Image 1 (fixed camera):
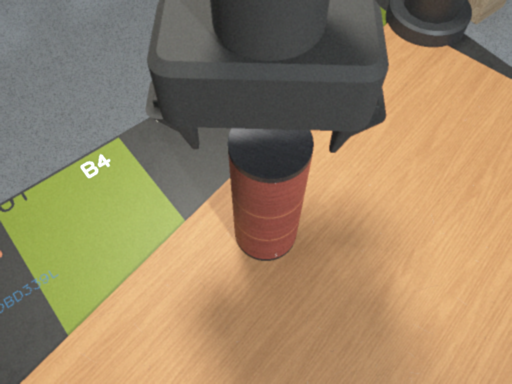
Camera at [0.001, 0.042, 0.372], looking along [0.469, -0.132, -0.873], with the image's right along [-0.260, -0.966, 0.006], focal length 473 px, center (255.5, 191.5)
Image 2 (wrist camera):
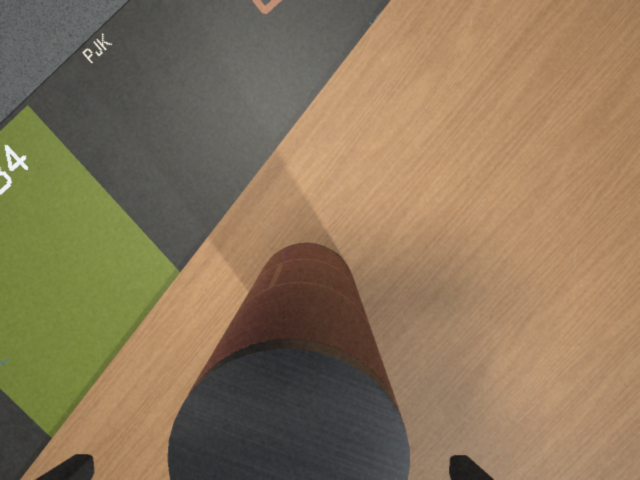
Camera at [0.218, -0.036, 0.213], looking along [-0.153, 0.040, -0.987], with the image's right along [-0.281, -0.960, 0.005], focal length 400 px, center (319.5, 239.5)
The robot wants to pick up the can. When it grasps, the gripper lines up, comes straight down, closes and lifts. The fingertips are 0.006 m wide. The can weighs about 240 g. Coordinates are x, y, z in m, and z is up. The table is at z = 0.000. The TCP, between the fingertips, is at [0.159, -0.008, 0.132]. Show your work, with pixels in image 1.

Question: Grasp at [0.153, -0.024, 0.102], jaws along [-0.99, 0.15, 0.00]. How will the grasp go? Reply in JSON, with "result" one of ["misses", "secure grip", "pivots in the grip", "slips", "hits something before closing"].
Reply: Open fingertips: [280, 127] and [298, 229]
Their height above the table: 0.102 m
Way in: clear.
The fingers overlap it by 0.032 m from their tips.
Width at the pads: 0.050 m
Once gripped, the pads press on it about 15° from head-on.
Weight: about 240 g
Center of mass: [267, 194], 0.013 m horizontally from the middle of where it's gripped
The pads can hold that.
Answer: {"result": "secure grip"}
